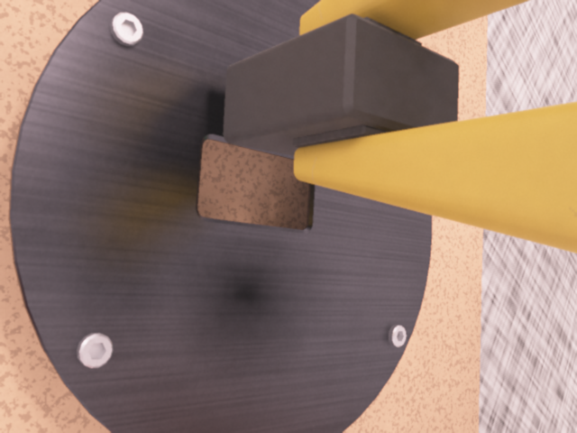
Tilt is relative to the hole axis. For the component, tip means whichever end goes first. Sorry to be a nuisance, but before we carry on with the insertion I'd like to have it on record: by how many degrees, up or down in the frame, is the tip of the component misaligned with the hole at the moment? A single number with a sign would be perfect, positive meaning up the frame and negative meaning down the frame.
+2°
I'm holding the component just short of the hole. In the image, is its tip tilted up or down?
Up
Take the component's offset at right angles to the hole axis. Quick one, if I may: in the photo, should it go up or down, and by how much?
Down, 15.9 mm
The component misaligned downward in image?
No
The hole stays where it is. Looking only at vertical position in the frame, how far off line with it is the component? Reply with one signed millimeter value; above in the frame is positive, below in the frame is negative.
+15.9 mm
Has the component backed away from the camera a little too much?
Yes
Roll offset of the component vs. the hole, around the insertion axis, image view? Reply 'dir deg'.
ccw 3
